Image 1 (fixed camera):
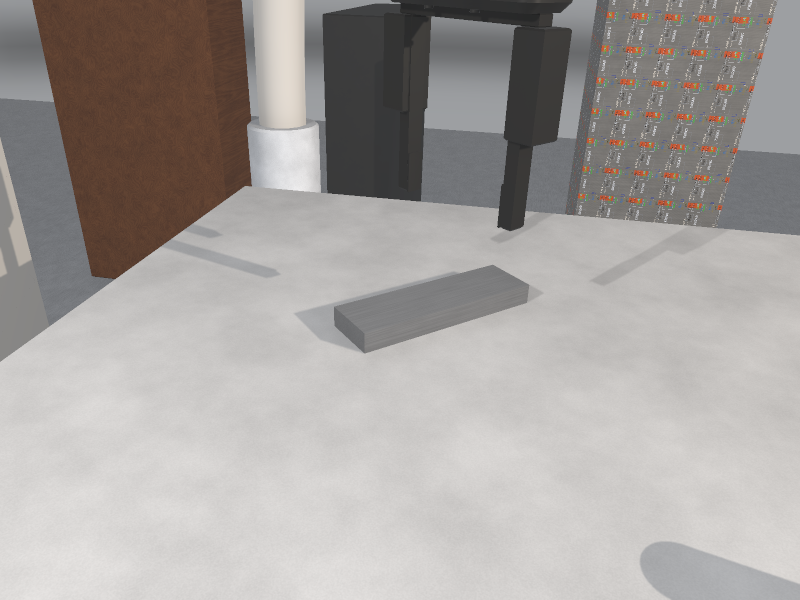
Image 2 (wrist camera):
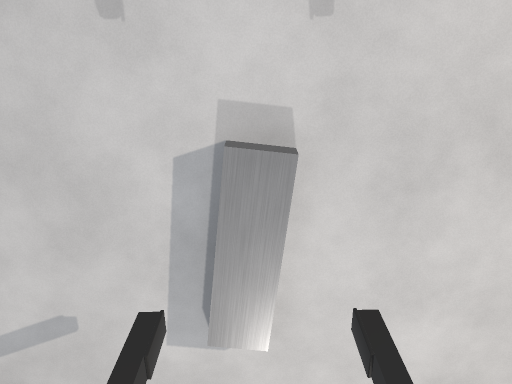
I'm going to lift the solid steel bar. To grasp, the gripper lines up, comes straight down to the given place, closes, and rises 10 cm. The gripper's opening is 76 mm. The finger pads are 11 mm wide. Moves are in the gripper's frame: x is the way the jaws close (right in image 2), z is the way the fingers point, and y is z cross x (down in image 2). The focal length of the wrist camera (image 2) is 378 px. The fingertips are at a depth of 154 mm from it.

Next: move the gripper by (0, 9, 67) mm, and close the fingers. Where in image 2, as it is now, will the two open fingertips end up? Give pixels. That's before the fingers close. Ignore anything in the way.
(193, 255) and (323, 254)

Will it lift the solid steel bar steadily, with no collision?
Yes.
